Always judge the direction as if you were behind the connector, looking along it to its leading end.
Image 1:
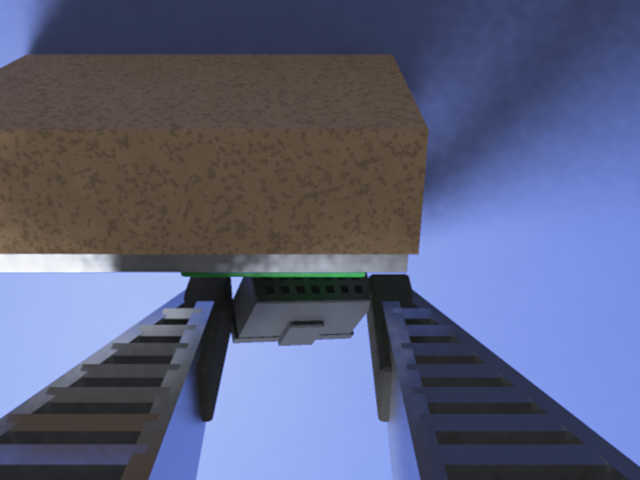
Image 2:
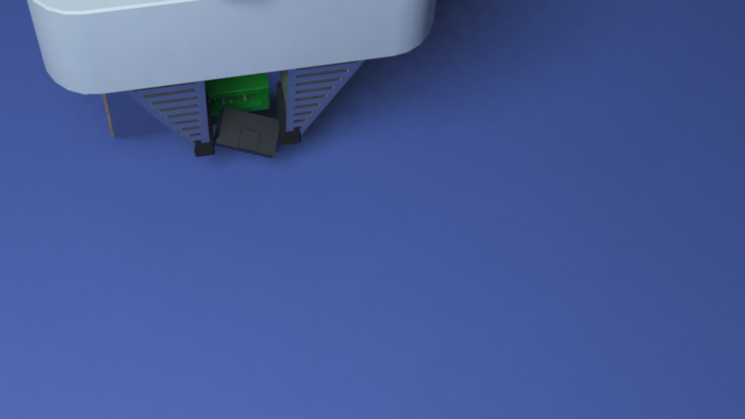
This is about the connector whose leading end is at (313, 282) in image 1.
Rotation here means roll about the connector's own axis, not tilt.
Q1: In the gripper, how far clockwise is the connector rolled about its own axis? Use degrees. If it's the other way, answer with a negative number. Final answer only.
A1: 13
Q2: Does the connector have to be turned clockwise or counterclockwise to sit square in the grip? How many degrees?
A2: counterclockwise, 13 degrees
